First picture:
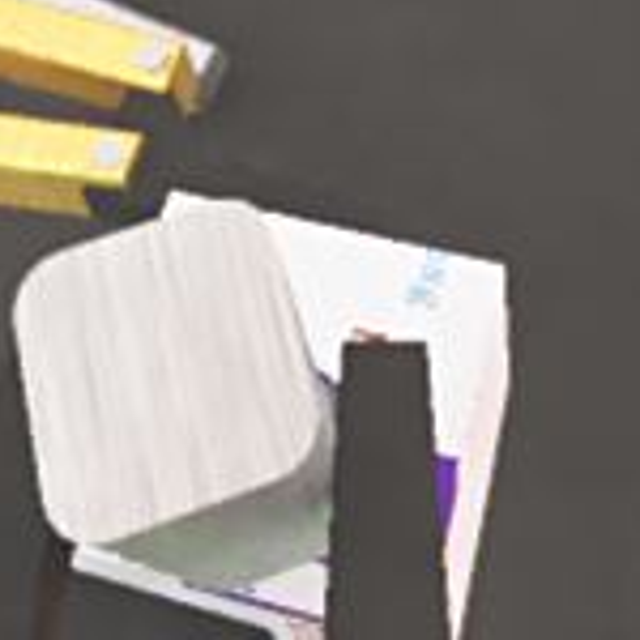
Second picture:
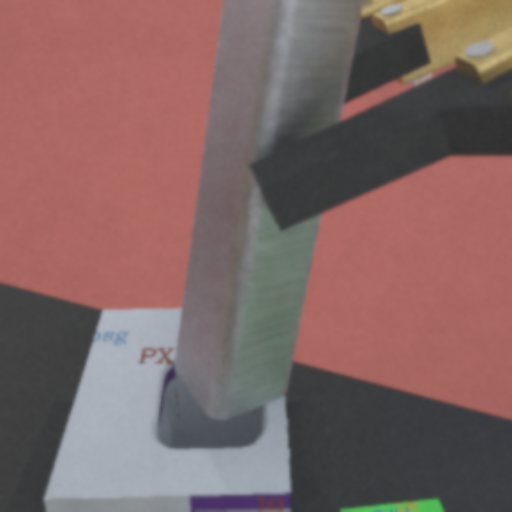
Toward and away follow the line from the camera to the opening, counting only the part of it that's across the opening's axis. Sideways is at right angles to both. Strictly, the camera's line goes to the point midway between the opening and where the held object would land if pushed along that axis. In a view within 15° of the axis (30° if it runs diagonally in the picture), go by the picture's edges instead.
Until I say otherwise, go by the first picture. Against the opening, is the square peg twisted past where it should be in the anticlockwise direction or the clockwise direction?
anticlockwise

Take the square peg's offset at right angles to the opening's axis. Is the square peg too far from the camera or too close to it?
Too close to the camera, by 5 mm.

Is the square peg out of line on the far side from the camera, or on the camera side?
On the camera side, 5 mm.

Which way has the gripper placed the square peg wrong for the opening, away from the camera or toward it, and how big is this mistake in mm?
Toward the camera, 5 mm.

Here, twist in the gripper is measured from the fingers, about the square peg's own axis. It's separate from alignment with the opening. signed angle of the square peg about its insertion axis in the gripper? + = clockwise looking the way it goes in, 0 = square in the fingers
-18.3°

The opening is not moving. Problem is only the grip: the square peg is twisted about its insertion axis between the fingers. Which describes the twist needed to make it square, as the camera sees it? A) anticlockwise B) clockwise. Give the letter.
B

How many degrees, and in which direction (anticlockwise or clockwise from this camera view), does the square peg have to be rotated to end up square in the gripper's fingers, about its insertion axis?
18.3°, clockwise

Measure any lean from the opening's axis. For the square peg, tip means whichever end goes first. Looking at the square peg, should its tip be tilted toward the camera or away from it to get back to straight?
toward

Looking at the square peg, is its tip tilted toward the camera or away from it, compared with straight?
away

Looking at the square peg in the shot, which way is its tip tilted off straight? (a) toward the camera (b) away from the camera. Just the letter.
b
